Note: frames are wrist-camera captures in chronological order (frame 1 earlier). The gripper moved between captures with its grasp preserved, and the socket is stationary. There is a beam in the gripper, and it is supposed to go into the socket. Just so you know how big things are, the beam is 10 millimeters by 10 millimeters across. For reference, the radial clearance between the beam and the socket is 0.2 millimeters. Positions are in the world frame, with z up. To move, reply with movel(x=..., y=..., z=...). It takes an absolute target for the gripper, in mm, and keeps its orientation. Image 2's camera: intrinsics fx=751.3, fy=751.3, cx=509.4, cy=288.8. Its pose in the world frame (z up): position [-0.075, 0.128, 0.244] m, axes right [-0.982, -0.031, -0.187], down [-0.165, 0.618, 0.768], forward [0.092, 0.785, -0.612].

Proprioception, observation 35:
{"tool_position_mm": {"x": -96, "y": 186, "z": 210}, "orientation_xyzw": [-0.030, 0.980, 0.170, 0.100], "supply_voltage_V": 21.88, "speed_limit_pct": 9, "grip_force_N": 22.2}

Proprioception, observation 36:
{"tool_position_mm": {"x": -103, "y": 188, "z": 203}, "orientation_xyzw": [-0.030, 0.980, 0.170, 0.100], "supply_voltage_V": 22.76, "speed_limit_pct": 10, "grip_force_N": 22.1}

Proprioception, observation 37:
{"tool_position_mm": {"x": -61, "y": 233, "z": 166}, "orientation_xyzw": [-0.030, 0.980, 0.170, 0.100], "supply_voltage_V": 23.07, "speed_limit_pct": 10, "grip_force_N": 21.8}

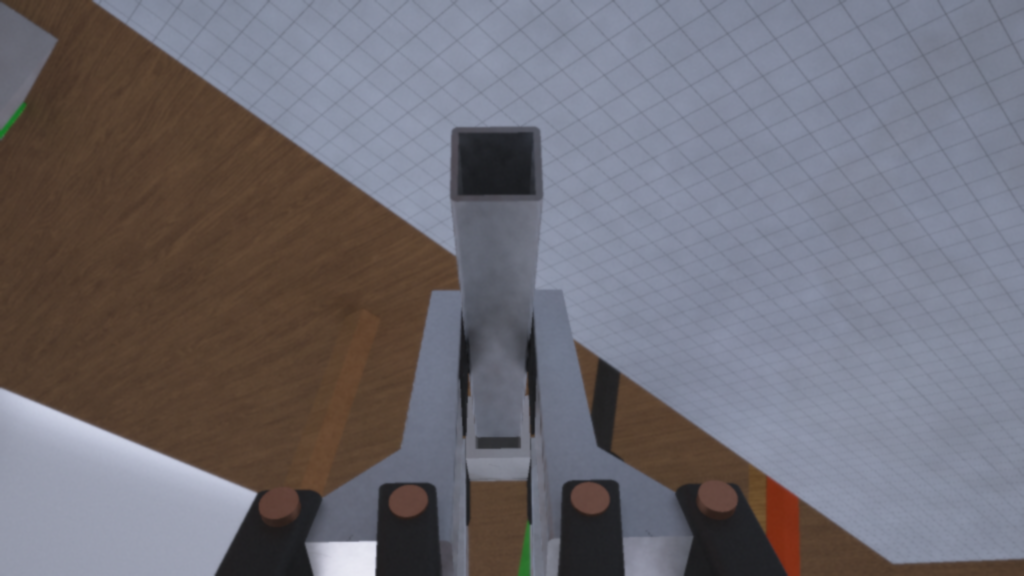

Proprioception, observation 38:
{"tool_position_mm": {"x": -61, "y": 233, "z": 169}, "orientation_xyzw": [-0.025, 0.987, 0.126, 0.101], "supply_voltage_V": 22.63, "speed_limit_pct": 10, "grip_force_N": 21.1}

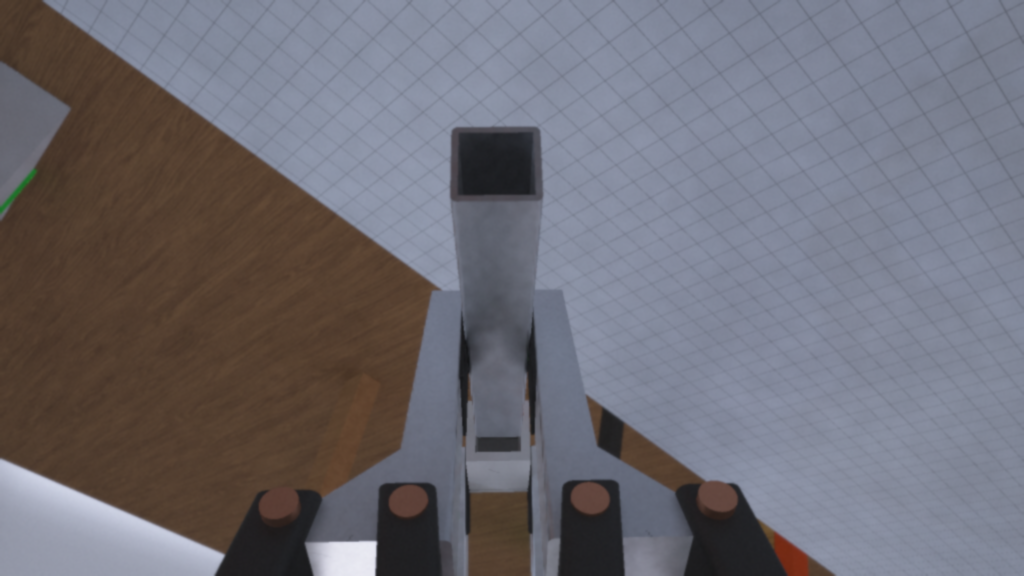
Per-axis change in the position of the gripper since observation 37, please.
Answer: {"x": 0, "y": 0, "z": 3}
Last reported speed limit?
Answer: 10%
